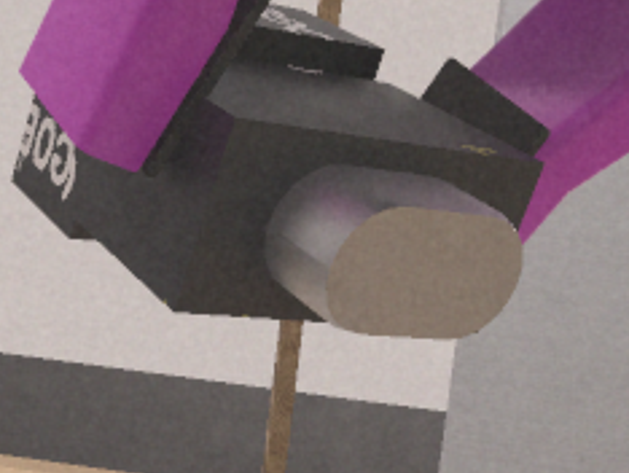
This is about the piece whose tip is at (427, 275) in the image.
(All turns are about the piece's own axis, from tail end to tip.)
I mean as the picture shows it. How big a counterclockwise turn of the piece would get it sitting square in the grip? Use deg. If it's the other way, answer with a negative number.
-13
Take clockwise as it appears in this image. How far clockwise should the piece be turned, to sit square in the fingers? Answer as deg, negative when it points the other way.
13
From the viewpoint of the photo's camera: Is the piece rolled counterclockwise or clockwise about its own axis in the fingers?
counterclockwise
